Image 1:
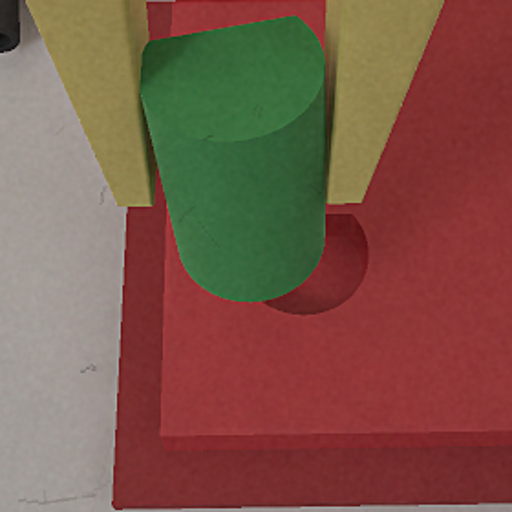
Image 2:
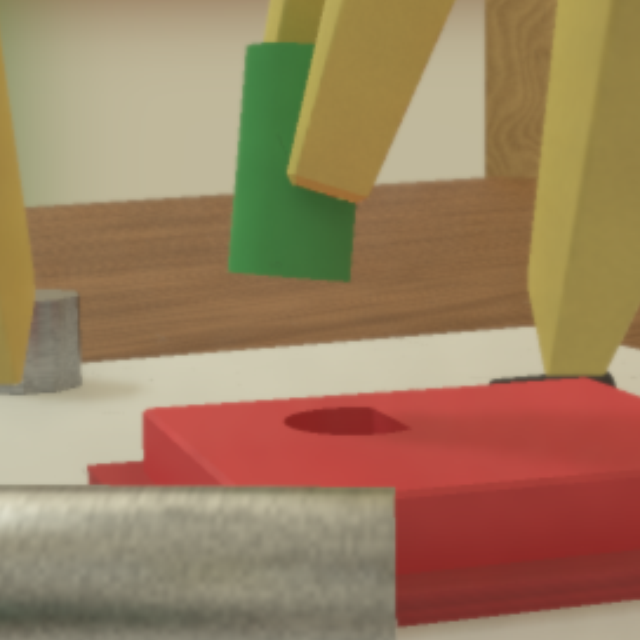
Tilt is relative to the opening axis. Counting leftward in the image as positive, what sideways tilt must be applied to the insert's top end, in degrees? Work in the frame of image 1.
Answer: -4.2°
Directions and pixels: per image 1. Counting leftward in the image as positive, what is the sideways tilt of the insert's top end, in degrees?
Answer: 4.2°
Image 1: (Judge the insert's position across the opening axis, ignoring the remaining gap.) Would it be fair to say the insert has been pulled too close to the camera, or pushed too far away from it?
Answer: pulled
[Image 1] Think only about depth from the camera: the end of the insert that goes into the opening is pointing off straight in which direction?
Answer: Toward the camera
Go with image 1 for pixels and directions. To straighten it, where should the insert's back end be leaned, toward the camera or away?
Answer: It should be leaned toward the camera.
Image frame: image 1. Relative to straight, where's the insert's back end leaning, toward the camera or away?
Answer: It's leaning away from the camera.
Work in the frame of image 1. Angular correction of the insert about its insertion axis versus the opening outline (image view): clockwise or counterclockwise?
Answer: clockwise
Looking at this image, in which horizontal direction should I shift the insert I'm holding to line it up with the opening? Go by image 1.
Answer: To the right.
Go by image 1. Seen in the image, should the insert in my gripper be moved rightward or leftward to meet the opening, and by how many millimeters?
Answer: Rightward, 8.3 mm
